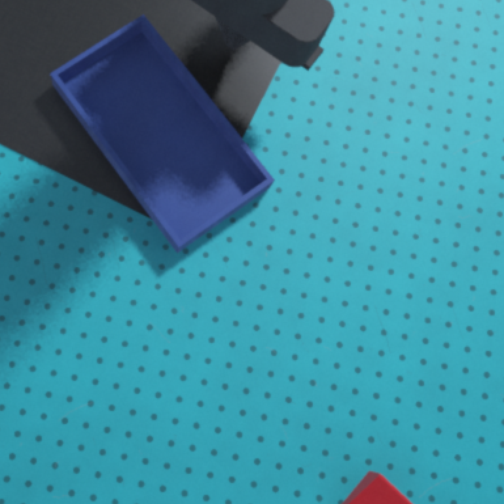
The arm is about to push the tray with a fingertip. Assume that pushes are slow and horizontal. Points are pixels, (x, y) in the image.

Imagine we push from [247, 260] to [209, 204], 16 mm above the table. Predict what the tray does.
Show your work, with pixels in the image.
In the image, it goes mostly up.
The center of mass is at [159, 132]. Projected to the push's height, it's at [160, 128].
The push's line passes through the center of mass.
Pushing up, through the center of mass, slides it with almost no turn.
Answer: It slides along with almost no turn.
